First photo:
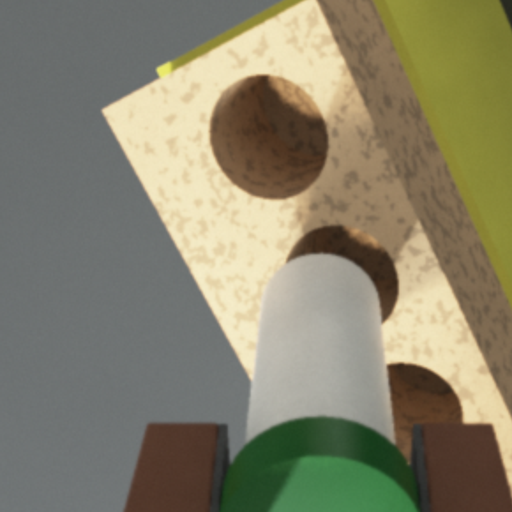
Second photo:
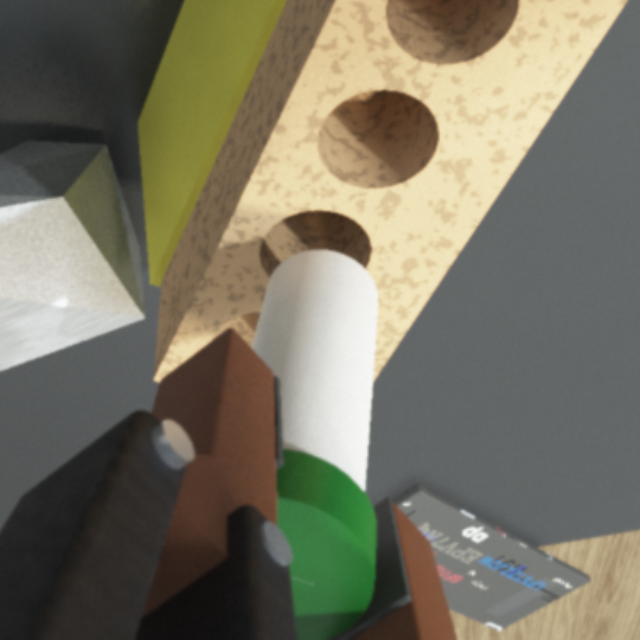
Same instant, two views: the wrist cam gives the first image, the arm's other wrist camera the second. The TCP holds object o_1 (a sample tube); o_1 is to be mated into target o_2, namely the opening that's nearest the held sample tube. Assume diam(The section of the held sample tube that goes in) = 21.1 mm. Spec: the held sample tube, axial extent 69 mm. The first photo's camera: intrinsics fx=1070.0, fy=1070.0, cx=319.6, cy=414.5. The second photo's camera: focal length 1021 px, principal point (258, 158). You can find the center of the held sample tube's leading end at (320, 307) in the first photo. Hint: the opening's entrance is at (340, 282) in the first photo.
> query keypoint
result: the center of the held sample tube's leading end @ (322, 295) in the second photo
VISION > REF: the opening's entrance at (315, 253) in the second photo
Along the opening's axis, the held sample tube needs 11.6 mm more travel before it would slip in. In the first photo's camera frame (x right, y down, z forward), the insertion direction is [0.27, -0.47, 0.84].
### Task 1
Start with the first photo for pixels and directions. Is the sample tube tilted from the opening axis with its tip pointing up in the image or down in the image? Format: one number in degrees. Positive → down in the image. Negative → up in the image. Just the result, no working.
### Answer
-1

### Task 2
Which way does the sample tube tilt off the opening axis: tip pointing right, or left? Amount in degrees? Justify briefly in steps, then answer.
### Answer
Tip at (320, 307)
50 mm back along its center line: (320, 459)
If it were straight, that would be at (221, 446)
The difference has a component of 95.5 px right
At about 6.96 px/mm, that's 95.5 / 6.96 = 13.7 mm
Its rear end leans asin(13.7 / 50) = 16° that way, so its tip points left
Answer: Left, 16°
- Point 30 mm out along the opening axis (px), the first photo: (293, 350)
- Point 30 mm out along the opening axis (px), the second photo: (327, 368)
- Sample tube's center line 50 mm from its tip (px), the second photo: (292, 474)
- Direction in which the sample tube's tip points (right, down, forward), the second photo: [0.14, -0.40, 0.90]
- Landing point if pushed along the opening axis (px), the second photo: (318, 254)
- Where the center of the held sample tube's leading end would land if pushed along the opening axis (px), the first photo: (337, 283)
